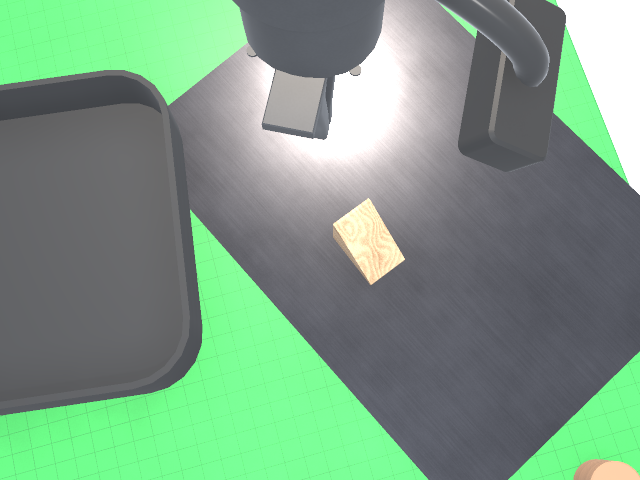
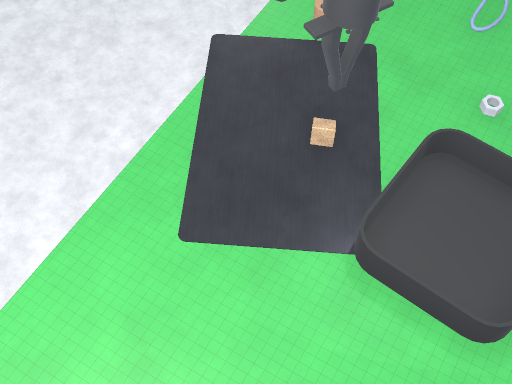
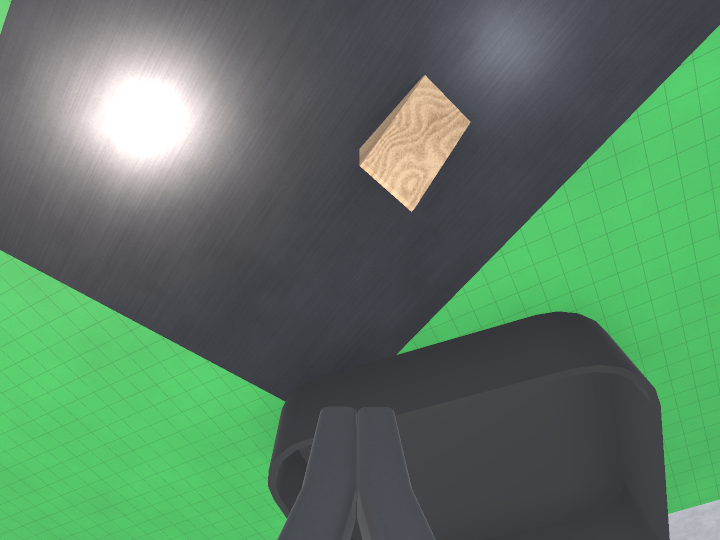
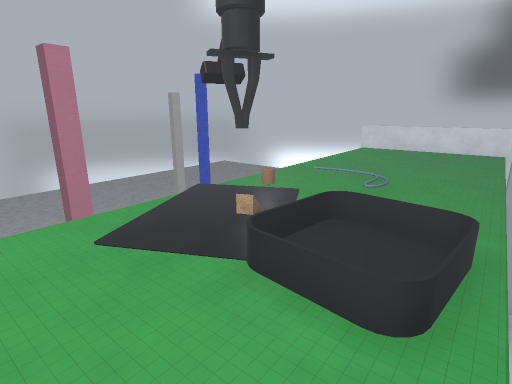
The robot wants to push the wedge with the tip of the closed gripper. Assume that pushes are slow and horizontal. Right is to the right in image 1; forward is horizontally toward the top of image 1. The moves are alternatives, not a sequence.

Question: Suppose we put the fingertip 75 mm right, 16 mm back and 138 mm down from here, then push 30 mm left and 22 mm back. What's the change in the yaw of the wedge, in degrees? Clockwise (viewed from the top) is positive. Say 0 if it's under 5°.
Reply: 32

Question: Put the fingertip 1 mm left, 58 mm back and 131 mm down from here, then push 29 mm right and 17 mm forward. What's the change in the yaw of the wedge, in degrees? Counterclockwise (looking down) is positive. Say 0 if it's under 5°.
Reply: 27

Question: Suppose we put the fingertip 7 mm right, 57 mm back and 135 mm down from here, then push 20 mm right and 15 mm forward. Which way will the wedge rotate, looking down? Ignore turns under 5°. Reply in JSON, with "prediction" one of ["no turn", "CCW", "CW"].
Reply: {"prediction": "CCW"}

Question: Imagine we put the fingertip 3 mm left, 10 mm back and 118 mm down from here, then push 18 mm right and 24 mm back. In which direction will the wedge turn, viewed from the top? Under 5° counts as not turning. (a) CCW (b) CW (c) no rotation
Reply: a

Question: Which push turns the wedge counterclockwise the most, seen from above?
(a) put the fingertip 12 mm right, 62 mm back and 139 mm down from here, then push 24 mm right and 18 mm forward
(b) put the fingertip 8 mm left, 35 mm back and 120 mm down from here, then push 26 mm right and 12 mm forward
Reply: (a)
